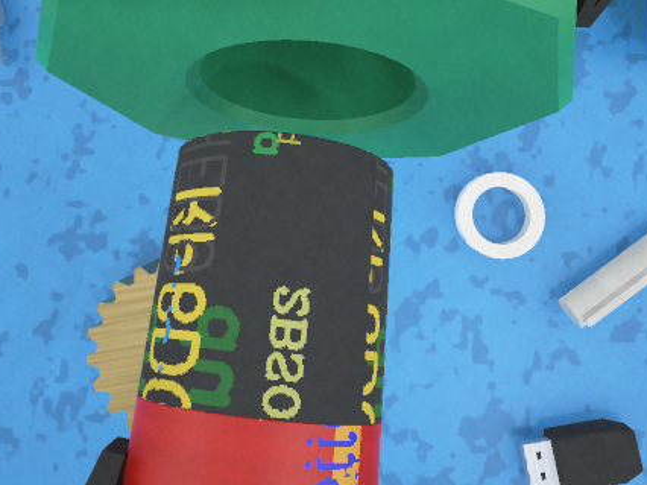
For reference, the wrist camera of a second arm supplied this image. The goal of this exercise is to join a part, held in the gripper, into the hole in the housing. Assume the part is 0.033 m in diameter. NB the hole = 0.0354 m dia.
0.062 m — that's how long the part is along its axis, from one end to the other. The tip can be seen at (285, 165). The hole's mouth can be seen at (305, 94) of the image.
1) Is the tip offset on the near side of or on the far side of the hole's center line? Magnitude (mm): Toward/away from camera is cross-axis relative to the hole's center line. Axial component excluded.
near side, 2 mm
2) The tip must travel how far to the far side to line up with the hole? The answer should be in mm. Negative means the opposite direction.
2
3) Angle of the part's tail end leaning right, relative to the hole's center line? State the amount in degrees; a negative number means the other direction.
-1
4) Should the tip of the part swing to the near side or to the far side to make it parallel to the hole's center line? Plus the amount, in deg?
0°
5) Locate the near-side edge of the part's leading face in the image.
(287, 130)
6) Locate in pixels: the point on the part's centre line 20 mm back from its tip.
(271, 298)
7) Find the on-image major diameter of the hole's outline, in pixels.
218 px
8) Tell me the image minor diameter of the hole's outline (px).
82 px
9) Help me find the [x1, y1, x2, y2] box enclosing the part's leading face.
[179, 129, 393, 192]
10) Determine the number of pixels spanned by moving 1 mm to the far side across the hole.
2.3
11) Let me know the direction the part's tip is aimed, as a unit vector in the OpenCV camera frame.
[0.10, -0.94, 0.34]
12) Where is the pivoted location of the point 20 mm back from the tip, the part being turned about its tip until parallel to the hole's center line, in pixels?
(274, 299)
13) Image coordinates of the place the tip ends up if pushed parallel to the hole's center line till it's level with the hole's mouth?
(292, 89)
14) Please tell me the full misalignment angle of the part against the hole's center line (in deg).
1°
